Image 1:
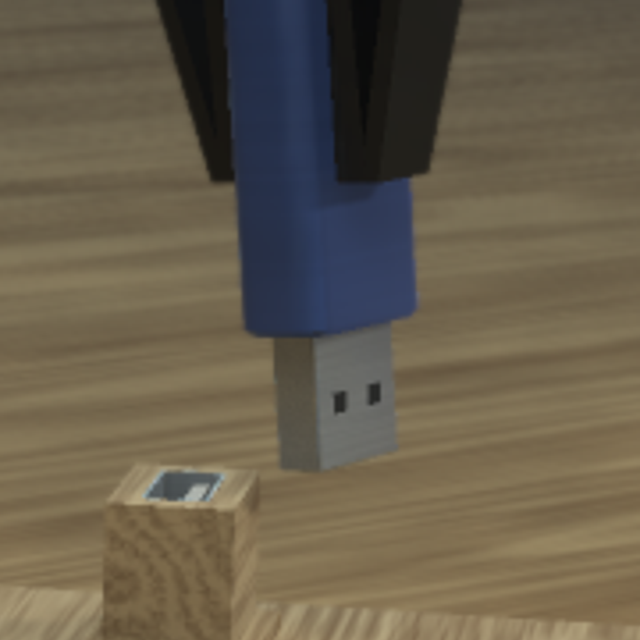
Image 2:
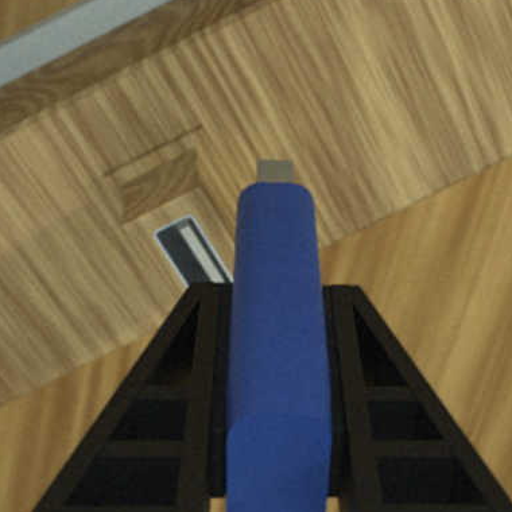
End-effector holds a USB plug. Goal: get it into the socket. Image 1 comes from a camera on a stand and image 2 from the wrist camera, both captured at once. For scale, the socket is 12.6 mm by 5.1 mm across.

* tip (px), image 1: (339, 461)
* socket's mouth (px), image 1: (184, 486)
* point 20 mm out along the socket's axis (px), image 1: (191, 259)
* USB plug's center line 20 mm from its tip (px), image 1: (326, 233)
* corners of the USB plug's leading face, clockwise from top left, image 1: (278, 471), (356, 450), (399, 452), (321, 473)
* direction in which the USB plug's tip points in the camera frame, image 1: [0.07, 0.99, 0.13]
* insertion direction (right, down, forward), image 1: [-0.01, 0.98, 0.17]
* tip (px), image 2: (273, 202)
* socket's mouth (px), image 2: (196, 262)
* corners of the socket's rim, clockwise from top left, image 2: (154, 233), (190, 215), (236, 289), (202, 306)
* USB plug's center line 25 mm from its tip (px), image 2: (275, 310)
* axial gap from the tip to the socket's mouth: 2.2 mm
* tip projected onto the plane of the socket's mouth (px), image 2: (272, 195)
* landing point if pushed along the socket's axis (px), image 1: (338, 486)
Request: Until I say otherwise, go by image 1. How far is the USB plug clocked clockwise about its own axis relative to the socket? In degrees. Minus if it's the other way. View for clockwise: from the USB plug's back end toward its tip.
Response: 28
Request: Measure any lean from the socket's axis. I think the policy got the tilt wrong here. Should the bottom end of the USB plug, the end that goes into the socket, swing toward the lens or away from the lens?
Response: away
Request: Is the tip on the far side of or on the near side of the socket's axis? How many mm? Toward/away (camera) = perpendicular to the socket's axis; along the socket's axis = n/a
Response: 2.4 mm to the far side
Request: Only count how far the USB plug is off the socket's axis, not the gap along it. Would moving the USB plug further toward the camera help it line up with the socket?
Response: Yes
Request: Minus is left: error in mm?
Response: 13.3 mm
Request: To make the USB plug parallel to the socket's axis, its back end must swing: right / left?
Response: right
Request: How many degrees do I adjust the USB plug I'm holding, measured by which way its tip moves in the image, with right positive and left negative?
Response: -5°
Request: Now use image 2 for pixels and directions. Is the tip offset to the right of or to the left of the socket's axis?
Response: right
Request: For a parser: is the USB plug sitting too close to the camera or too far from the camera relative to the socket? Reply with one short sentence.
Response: It is too close to the camera.
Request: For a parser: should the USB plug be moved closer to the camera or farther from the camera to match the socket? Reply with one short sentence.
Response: It should be moved farther from the camera.
